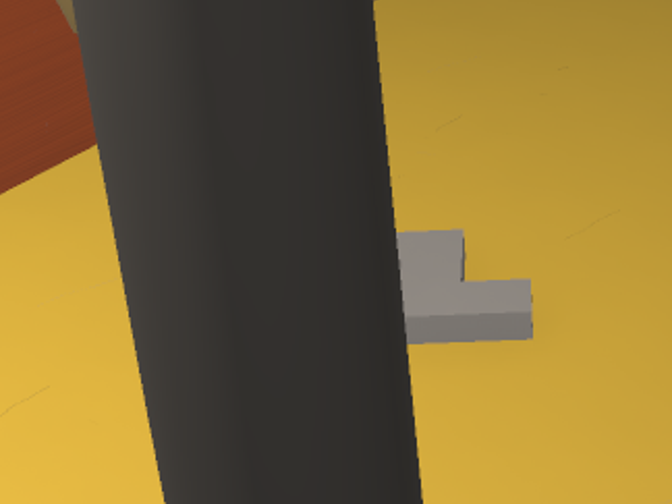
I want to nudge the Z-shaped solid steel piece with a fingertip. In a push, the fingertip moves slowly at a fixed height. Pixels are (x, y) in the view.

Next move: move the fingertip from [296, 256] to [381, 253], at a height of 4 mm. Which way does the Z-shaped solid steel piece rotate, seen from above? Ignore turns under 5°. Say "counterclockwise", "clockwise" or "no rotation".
clockwise
